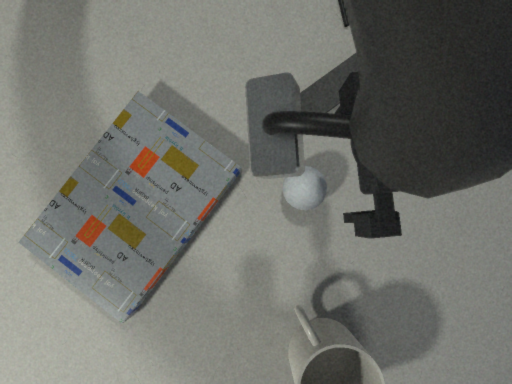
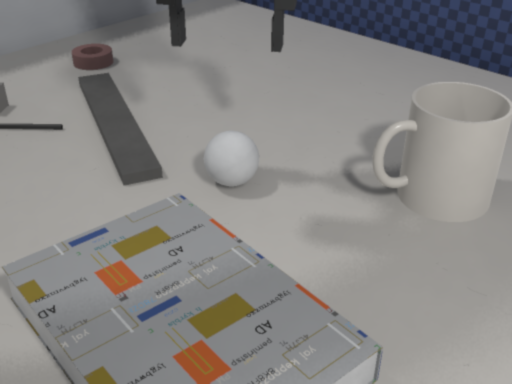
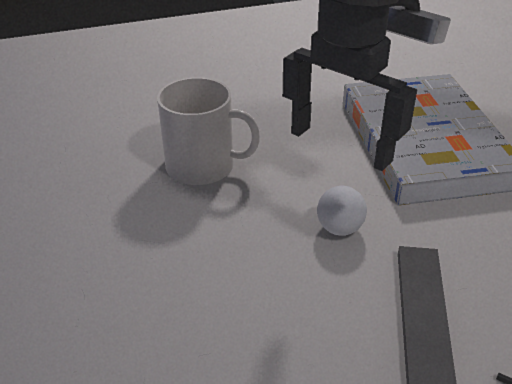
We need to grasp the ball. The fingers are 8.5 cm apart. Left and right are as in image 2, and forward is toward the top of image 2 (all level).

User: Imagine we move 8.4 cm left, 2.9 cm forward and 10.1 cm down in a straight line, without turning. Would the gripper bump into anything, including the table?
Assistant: No
